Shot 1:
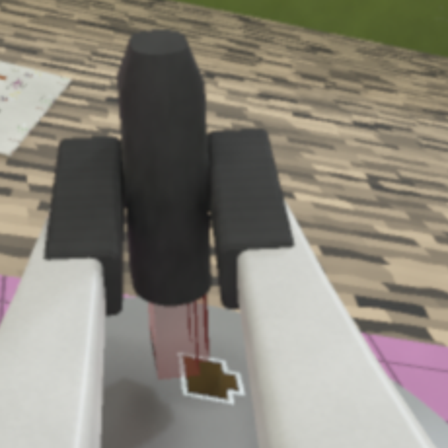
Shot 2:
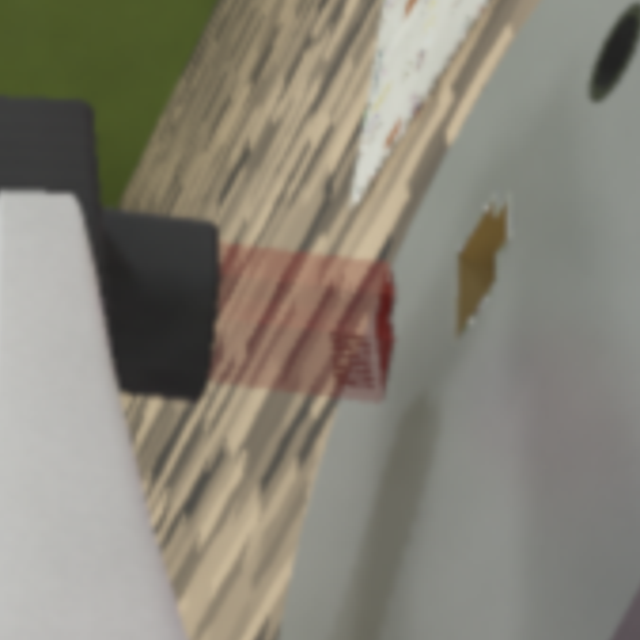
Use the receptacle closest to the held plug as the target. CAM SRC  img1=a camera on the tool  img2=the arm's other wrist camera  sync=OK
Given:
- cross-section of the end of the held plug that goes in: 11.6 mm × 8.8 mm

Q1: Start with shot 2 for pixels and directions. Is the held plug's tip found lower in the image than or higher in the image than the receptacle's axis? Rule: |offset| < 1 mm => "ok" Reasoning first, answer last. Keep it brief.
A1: Tip at (384, 331), receptacle at (476, 267)
Gap along the axis ≈ 5.2 mm
Pushed straight in, it lands at (439, 355)
Its miss has a component of 96.1 px toward the bottom of the picture
Scale that way ≈ 11.59 px/mm
Offset = 96.1 / 11.59 = 8.3 mm
So: Lower
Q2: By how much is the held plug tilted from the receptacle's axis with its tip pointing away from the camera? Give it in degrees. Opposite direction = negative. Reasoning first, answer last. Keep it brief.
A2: If it were straight, the held plug would be seen about 76° from end-on
It's seen about 81° from end-on
Its back end leans 81 - 76 = 5° further from the camera, so its tip points nearer to the camera
So: -5
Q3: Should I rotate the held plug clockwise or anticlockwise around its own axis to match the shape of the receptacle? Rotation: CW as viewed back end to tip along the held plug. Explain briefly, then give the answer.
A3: Across its tip, its midline runs from (375, 373) to (392, 289)
Matched to the receptacle, that would run from (375, 370) to (393, 292)
So it's rolled about 5° anticlockwise
So: Clockwise
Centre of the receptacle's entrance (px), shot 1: (205, 377)
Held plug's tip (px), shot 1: (173, 356)
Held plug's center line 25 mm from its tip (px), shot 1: (167, 220)
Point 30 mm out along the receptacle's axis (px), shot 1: (248, 215)
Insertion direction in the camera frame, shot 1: [-0.23, 0.95, 0.22]
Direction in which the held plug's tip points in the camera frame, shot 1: [0.05, 0.94, 0.34]
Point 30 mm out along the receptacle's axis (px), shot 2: (158, 129)
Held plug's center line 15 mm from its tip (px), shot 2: (211, 310)
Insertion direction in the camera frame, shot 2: [0.92, 0.39, 0.00]
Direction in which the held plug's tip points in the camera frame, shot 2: [0.99, 0.11, -0.06]
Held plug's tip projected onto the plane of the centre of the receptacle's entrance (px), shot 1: (166, 384)
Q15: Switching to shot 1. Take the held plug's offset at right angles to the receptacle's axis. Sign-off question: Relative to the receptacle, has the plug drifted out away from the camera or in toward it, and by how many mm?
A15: In toward the camera, 5.9 mm
